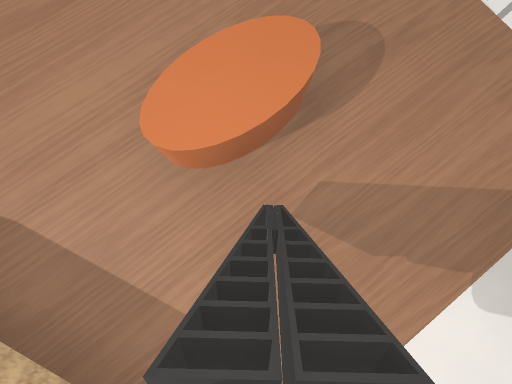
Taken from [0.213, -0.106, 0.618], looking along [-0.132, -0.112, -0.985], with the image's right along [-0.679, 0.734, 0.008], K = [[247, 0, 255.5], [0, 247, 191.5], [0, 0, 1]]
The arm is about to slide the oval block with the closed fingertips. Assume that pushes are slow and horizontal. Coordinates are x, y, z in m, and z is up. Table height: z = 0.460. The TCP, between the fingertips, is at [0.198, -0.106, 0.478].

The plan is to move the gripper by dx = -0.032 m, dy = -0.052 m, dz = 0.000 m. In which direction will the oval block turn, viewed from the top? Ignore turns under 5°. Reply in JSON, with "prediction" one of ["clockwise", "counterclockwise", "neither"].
{"prediction": "neither"}
